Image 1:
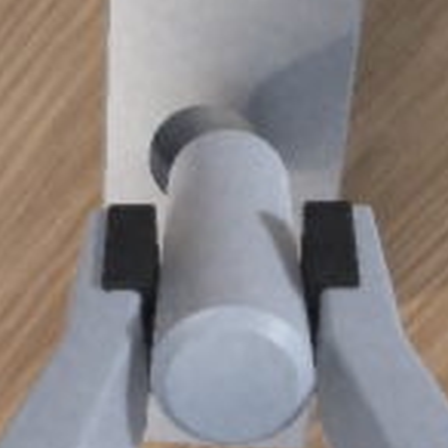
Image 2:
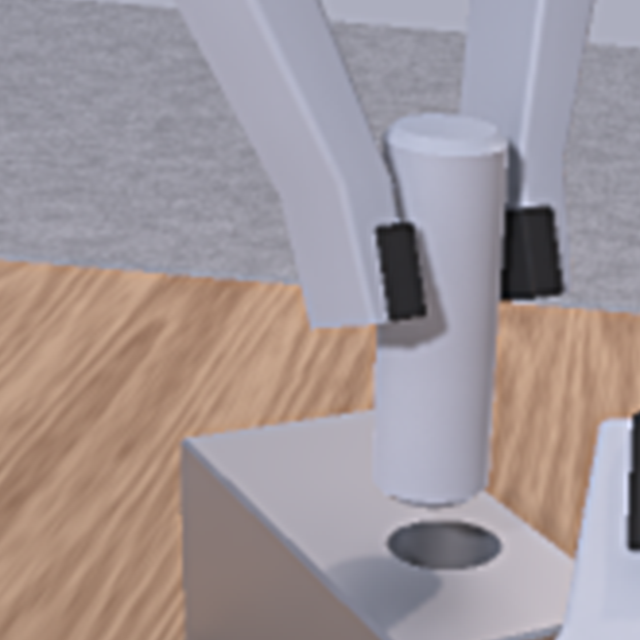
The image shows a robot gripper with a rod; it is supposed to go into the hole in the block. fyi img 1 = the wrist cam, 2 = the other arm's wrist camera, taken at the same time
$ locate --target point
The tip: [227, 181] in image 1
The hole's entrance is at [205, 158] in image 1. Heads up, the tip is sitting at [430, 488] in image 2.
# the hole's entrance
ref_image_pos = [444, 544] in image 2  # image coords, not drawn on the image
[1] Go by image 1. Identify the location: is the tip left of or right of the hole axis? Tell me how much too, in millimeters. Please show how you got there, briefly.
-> Tip at [227, 181], hole at [205, 158]
Gap along the axis ≈ 11.9 mm
Pushed straight in, it lands at [227, 154]
Its miss has a component of 21.9 px right
Scale that way ≈ 5.59 px/mm
Offset = 21.9 / 5.59 = 3.9 mm
Answer: 3.9 mm right
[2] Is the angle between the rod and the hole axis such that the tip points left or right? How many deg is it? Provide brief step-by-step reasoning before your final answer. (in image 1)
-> Tip at [227, 181]
50 mm back along its center line: [231, 332]
If it were straight, that would be at [230, 338]
The difference has a component of 0.9 px right
At about 7.63 px/mm, that's 0.9 / 7.63 = 0.1 mm
Its tail end leans asin(0.1 / 50) = 0° that way
Answer: 0°
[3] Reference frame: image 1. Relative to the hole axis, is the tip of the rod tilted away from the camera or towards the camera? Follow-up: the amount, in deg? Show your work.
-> If it were straight, the rod would be seen about 24° from end-on
It's seen about 23° from end-on
Its tail end leans 24 - 23 = 1° towards the camera, so its tip points away from the camera
Answer: 1° away
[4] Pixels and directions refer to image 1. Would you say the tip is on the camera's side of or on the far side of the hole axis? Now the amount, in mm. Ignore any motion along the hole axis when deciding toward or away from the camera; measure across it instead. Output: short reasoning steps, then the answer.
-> Image 1: tip at [227, 181], hole at [205, 158]
Image 2: tip at [430, 488], hole at [444, 544]
Let g be the gap along the axis, d the offset away from image 1's camera, and s the offset to the right in image 1
s ≈ 3.9 mm
In image 1 it looks 3.8 mm out along the axis: 0.39 g + 0.92 d - 0.02 s = 3.8
In image 2 it looks 9.6 mm out along the axis: 0.9 g + 0.37 d - 0.23 s = 9.6
Solving: g = 12.0 mm, d = -0.9 mm
Answer: 0.9 mm to the camera's side
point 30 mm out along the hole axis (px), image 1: [203, 234]
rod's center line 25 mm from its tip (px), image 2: [436, 352]
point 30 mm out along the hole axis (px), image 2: [450, 384]
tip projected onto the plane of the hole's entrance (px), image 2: [428, 550]
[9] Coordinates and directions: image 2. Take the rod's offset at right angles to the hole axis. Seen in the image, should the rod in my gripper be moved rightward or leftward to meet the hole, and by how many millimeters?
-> Rightward, 2.9 mm
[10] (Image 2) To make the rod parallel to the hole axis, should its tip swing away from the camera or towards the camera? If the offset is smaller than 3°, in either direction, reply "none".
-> none
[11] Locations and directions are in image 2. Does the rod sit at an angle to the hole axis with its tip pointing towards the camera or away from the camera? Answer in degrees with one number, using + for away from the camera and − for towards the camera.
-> 1
